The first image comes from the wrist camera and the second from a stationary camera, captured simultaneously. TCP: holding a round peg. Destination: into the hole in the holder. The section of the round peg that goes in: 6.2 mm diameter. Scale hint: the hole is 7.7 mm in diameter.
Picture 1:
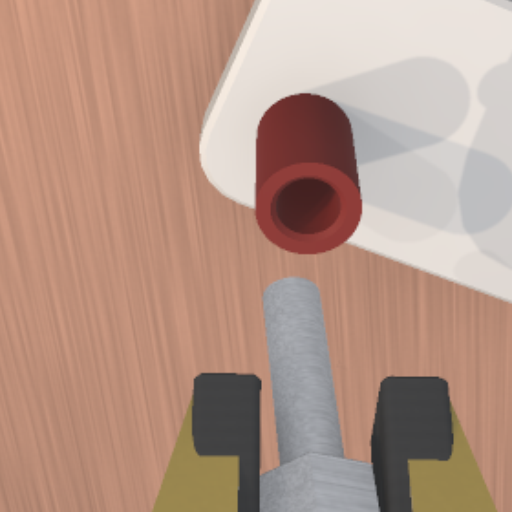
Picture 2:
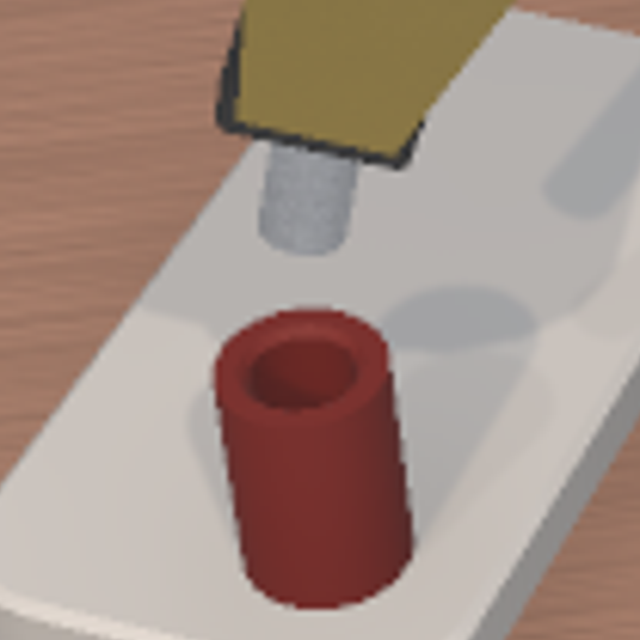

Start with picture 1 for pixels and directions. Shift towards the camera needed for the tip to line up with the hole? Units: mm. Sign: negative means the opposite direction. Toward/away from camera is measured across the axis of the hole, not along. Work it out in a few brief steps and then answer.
Picture 1: tip at (291, 296), hole at (308, 209)
Picture 2: tip at (302, 229), hole at (301, 367)
Let g be the gap along the axis, d the offset away from picture 1's camera, and s the offset to the right in picture 1
s ≈ -2.4 mm
In picture 1 it looks 9.2 mm out along the axis: 0.51 g + 0.86 d + 0.01 s = 9.2
In picture 2 it looks 9.5 mm out along the axis: 0.74 g - 0.07 d + 0.67 s = 9.5
Solving: g = 15.2 mm, d = 1.7 mm
Final answer: 1.7
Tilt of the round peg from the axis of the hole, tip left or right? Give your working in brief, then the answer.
Tip at (291, 296)
20 mm back along its center line: (311, 454)
If it were straight, that would be at (294, 420)
The difference has a component of 14.9 px right
At about 10.68 px/mm, that's 14.9 / 10.68 = 1.4 mm
Its back end leans asin(1.4 / 20) = 4° that way, so its tip points left
Final answer: Left
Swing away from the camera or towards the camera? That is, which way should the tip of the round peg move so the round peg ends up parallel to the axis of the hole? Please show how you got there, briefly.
If it were straight, the round peg would be seen about 35° from end-on
It's seen about 49° from end-on
Its back end leans 49 - 35 = 14° away from the camera, so its tip points towards the camera
Final answer: Away
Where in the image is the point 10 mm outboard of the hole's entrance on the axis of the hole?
(311, 255)
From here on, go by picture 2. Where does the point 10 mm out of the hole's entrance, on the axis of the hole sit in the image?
(286, 264)
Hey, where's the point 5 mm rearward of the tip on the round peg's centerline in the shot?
(312, 172)
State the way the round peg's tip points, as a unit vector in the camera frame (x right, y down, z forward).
[-0.25, 0.81, 0.54]
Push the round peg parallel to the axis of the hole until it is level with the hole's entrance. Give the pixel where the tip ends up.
(325, 387)
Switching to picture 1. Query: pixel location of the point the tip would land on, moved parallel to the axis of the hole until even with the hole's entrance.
(289, 222)
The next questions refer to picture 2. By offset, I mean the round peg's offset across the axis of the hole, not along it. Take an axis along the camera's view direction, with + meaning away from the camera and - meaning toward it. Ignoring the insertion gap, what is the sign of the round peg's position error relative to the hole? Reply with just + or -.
-
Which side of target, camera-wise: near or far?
Near.
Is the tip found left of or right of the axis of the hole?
Right
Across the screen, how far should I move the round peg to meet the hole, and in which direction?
1.4 mm to the left
